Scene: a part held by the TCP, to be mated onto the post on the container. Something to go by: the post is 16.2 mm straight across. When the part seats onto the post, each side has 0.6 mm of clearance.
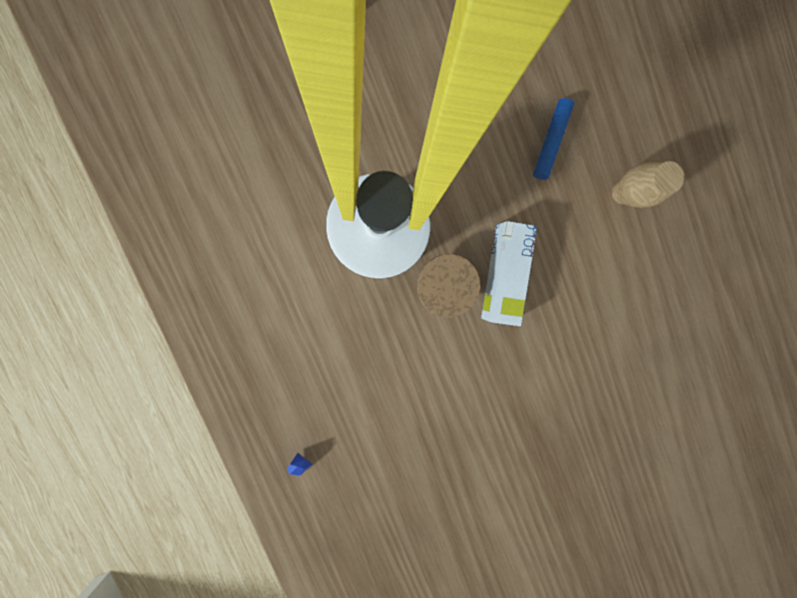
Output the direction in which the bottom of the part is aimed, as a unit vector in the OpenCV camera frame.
[-0.10, -0.11, 0.99]
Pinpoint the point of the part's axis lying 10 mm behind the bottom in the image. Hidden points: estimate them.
(384, 201)
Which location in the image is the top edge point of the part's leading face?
(382, 178)
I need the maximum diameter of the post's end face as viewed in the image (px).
31
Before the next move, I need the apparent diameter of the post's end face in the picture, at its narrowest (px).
30
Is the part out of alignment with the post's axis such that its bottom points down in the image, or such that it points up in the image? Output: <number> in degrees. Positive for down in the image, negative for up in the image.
-3
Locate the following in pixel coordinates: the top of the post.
(379, 221)
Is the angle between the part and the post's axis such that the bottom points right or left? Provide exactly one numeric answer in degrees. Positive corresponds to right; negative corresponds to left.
-1
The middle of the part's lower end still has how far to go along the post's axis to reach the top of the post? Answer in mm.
Hard to tell from nearly end-on: probably 44 to 65 mm. A side view would settle it.
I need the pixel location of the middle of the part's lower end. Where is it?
(382, 205)
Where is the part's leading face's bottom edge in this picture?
(382, 231)
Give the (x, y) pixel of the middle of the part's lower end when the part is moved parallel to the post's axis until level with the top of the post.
(378, 221)
